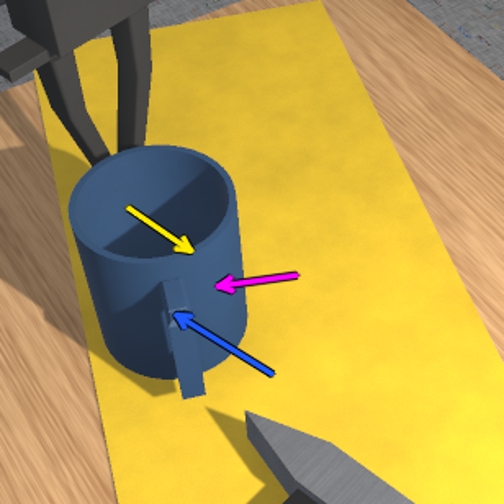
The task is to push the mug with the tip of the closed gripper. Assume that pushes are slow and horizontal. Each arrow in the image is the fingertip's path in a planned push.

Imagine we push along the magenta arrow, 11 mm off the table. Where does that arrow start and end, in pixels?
From [296, 275] to [218, 286]

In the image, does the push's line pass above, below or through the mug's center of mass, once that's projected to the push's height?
Above it

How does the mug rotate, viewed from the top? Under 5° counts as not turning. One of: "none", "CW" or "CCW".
CCW
